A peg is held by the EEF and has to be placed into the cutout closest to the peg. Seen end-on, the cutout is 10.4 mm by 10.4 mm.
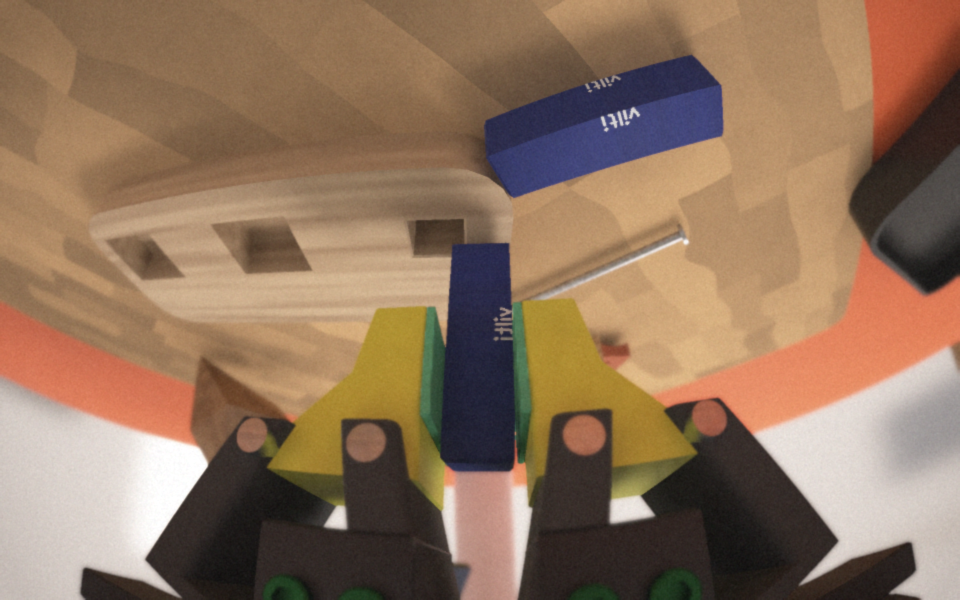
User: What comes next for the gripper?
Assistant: Swing the peg's back end 2° to the right, pivoting on its tip. Twist it 4° clockwise, as seen from its back end. Shift the peg 9 mm to the left and 2 mm toward the viewer. Then slide it straight in.
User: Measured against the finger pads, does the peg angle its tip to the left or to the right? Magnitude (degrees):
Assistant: Right, 2°
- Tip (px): (482, 258)
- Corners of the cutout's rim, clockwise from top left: (406, 222), (463, 220), (464, 255), (413, 256)
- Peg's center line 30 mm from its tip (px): (480, 414)
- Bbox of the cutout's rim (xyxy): [406, 220, 464, 256]
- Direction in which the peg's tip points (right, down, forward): [0.01, -0.84, 0.54]
